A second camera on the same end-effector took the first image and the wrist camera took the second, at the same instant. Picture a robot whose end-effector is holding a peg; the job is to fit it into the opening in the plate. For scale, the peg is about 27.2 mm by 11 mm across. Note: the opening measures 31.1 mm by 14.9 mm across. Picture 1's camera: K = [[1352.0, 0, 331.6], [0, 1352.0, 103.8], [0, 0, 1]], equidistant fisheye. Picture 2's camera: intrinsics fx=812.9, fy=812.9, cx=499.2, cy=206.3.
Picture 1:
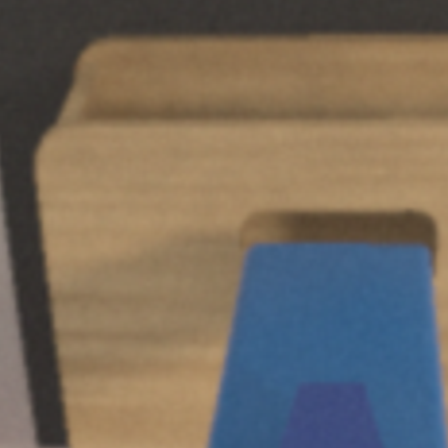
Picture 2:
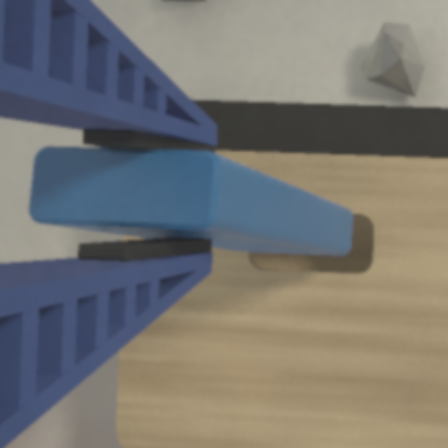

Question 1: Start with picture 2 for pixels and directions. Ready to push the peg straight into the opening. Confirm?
No. Tilt the peg's rear end 6° down in the image, pivoting on its tip. Move the peg 3.3 mm down in the image. Then slide it straight in.
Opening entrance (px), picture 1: (339, 251)
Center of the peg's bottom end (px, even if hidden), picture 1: (337, 276)
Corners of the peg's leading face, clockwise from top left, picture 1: (249, 245), (426, 246), (424, 305), (251, 304)
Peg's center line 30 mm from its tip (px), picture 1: (332, 376)
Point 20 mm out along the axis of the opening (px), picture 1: (339, 320)
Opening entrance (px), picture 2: (310, 242)
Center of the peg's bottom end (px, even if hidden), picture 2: (294, 229)
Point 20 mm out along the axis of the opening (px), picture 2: (284, 245)
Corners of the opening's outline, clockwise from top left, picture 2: (249, 209), (374, 214), (372, 275), (247, 269)
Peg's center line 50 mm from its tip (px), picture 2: (197, 205)
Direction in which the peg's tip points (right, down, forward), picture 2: [0.07, 0.11, 0.99]
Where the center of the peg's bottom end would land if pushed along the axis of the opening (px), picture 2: (310, 228)
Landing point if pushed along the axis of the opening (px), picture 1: (337, 233)

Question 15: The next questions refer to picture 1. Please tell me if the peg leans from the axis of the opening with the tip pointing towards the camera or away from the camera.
Away

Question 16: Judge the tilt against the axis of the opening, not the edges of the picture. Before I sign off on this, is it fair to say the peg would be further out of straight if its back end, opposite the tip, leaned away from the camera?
No
